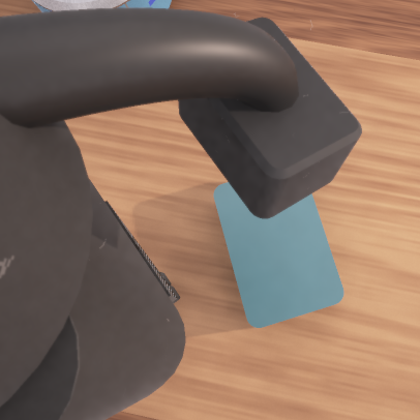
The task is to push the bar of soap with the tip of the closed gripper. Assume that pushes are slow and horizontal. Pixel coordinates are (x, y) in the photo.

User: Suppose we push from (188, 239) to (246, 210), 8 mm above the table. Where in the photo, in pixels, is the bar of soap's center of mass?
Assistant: (278, 245)

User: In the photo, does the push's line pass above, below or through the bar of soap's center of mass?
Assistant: Above it

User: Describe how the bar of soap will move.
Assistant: It slides, and turns clockwise by about 25° (seen from above).
